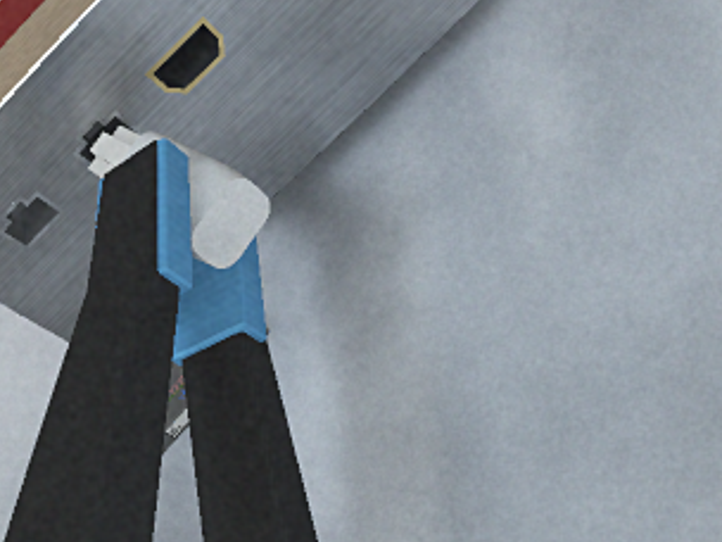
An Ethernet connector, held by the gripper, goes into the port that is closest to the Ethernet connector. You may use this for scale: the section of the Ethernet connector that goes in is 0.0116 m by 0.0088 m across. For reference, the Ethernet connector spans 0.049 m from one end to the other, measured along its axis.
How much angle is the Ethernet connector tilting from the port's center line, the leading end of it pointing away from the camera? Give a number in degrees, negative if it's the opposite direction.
8
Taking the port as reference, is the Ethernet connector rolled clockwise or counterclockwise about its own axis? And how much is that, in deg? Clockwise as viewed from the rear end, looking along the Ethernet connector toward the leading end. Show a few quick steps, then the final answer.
Across its leading end, its midline runs from (98, 176) to (129, 133)
Matched to the port, that would run from (98, 176) to (129, 133)
So it's rolled about 0°
So: 0°
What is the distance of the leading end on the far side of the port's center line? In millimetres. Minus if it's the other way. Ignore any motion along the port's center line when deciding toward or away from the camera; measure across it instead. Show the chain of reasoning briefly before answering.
Leading end at (113, 154), port at (107, 143)
Gap along the axis ≈ 4.3 mm
Pushed straight in, it lands at (110, 145)
Its miss has a component of 3.4 px away from the camera
Scale that way ≈ 3.87 px/mm
Offset = 3.4 / 3.87 = 0.9 mm
So: 0.9
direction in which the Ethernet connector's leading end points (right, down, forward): [-0.47, -0.30, 0.83]
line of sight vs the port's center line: 30°
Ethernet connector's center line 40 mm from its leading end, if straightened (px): (158, 263)
